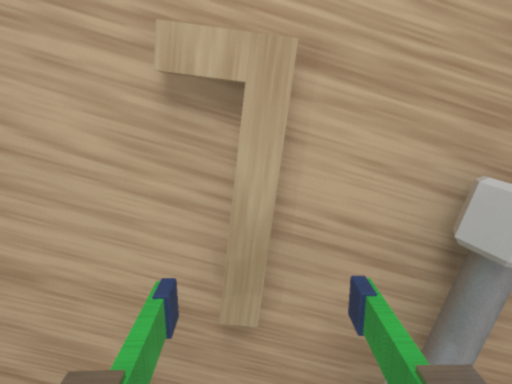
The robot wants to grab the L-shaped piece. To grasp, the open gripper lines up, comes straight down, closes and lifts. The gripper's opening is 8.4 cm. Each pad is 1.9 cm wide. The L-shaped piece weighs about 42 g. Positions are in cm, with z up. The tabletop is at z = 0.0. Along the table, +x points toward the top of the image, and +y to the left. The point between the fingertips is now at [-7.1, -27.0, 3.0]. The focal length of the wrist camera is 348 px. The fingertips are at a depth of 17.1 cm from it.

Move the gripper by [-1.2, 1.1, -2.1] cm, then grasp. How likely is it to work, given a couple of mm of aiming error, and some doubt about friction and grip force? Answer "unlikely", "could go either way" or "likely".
likely

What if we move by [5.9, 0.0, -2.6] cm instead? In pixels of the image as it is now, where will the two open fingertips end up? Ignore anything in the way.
[181, 168] and [342, 167]
